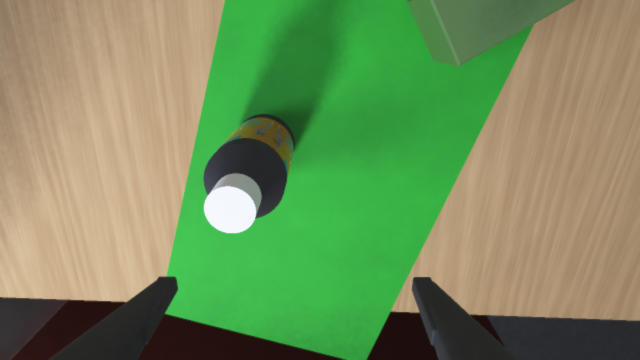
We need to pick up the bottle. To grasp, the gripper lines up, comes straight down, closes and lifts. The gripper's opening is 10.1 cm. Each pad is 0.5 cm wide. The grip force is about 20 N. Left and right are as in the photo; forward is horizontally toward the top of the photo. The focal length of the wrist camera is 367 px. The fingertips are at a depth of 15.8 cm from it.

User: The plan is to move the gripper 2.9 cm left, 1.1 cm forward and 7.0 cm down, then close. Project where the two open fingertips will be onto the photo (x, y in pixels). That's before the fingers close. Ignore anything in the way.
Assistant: [169, 194] and [338, 194]

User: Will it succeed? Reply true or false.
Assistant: true

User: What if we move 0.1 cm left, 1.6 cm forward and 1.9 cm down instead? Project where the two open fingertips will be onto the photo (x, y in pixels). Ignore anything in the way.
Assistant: [186, 227] and [404, 228]

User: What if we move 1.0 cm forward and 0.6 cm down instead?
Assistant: [179, 254] and [410, 255]

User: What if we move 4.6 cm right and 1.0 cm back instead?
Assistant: [286, 302] and [515, 303]
